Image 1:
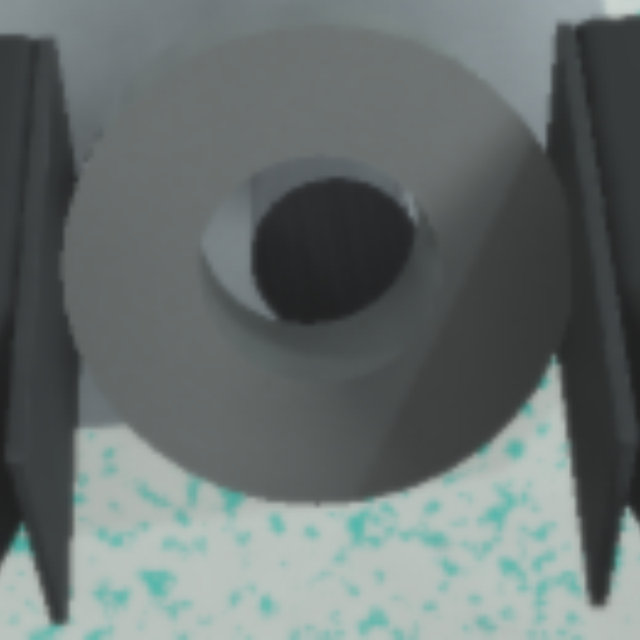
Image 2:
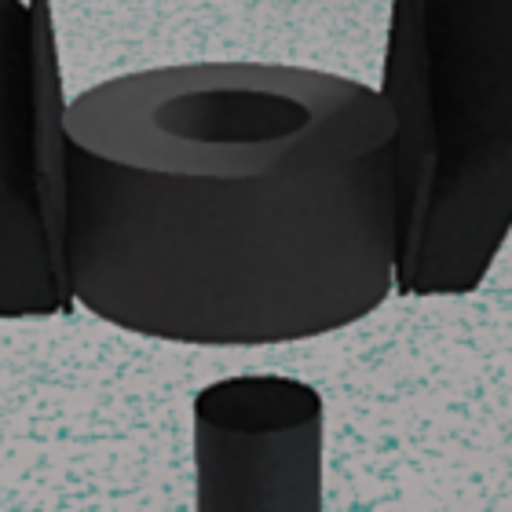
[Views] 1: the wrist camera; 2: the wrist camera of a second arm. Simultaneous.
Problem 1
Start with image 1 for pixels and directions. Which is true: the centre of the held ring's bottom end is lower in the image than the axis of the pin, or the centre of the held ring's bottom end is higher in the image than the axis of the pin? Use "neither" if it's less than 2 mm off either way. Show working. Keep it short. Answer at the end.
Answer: Leading end at (308,222), pin at (336,259)
Gap along the axis ≈ 9.1 mm
Pushed straight on, it lands at (304,196)
Its miss has a component of 63.3 px toward the top of the picture
Scale that way ≈ 15.81 px/mm
Offset = 63.3 / 15.81 = 4.0 mm
So: Higher

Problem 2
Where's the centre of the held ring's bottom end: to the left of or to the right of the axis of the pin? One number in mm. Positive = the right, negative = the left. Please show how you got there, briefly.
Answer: Leading end at (308,222), pin at (336,259)
Gap along the axis ≈ 9.1 mm
Pushed straight on, it lands at (304,196)
Its miss has a component of 32.2 px to the left
Scale that way ≈ 16.78 px/mm
Offset = 32.2 / 16.78 = 1.9 mm
So: -1.9

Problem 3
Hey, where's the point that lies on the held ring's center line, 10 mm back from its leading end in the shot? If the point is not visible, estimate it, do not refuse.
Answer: (316,257)

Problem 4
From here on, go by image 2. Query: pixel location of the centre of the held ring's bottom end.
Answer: (231,277)

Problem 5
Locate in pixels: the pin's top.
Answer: (257,403)

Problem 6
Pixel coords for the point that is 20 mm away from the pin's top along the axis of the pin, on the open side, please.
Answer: (254,164)

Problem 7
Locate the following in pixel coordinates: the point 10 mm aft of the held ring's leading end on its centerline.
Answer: (231,157)

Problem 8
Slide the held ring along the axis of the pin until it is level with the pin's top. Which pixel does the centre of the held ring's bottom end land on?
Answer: (233,381)
